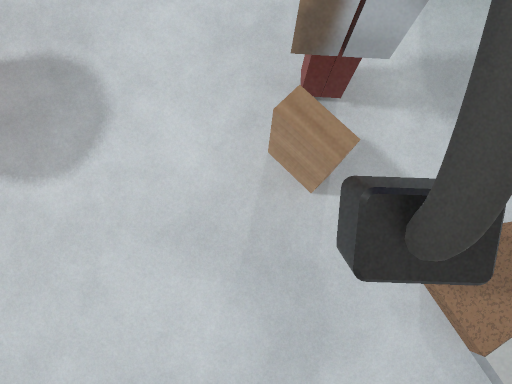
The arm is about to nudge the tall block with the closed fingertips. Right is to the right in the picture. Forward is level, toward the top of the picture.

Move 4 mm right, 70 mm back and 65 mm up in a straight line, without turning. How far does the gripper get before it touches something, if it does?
About 46 mm
